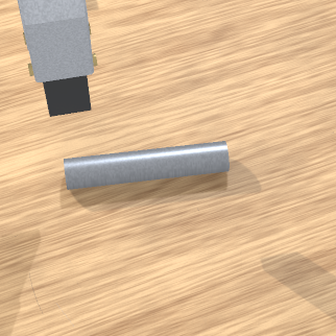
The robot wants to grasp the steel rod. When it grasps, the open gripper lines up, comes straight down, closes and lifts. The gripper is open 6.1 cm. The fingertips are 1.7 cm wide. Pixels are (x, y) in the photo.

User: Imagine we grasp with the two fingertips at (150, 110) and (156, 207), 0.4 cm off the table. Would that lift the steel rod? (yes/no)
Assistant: yes
